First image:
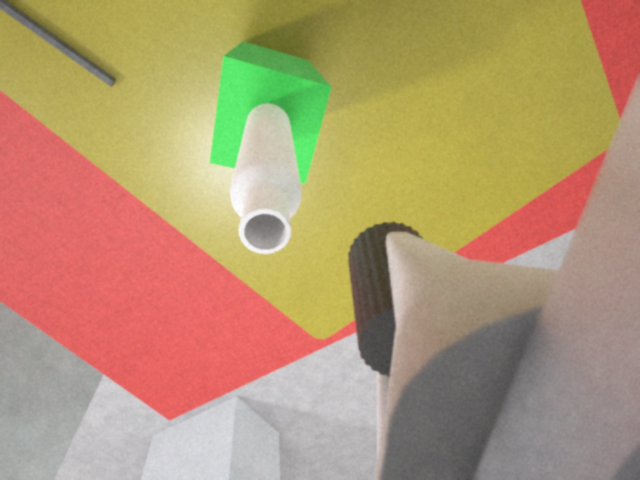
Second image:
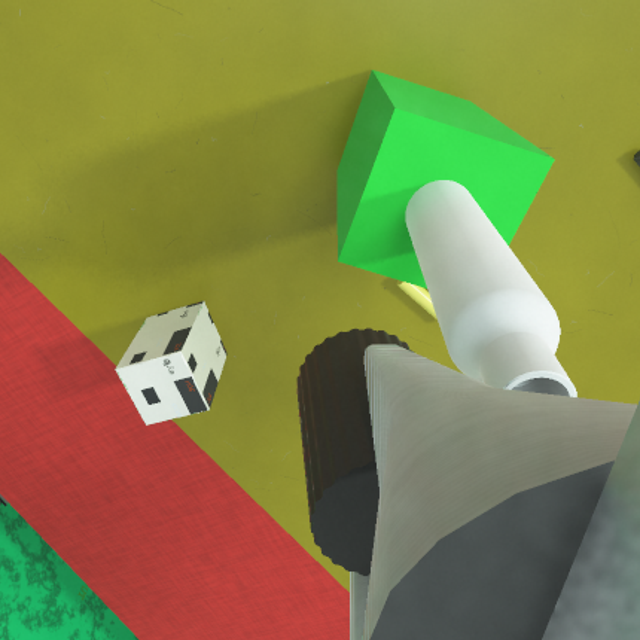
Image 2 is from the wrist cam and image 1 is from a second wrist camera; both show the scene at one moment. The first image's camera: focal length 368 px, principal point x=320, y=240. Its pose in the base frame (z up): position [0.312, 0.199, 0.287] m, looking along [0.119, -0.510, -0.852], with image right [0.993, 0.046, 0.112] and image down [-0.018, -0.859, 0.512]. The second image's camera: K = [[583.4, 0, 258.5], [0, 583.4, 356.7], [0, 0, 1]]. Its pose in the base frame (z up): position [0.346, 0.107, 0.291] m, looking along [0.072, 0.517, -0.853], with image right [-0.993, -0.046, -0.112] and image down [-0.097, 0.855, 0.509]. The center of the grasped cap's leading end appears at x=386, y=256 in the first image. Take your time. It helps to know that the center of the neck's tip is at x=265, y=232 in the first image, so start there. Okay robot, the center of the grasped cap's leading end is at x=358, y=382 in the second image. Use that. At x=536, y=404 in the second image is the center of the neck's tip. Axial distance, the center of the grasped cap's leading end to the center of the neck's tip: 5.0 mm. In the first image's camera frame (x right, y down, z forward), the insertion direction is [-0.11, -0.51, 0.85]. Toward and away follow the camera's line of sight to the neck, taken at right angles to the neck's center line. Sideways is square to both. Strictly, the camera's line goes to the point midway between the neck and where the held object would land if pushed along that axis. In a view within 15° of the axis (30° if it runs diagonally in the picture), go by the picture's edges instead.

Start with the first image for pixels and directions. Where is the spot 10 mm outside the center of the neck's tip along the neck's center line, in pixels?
x=264, y=256
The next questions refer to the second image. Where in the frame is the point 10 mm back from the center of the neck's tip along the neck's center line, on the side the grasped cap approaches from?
x=557, y=446
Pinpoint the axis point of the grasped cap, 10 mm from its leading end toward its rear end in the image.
x=369, y=425
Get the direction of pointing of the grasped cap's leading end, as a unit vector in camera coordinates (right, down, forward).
[0.00, -0.51, 0.86]
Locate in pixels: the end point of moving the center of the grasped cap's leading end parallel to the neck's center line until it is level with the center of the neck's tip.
x=357, y=364
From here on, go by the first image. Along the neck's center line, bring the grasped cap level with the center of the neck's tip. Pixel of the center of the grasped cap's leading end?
x=381, y=244
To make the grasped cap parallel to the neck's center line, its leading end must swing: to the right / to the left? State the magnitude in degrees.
6° left
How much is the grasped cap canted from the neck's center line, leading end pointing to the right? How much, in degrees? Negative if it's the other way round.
+6
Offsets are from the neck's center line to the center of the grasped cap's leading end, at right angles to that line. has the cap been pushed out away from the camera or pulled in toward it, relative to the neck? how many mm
pushed out away from the camera, 10.7 mm
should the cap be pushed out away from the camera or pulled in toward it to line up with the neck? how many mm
pulled in toward the camera, 10.7 mm
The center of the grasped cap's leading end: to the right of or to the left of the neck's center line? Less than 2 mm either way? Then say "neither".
right
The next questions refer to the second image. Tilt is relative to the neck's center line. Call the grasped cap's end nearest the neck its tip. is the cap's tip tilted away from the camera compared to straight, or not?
no
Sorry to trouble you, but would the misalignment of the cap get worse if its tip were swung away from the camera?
No
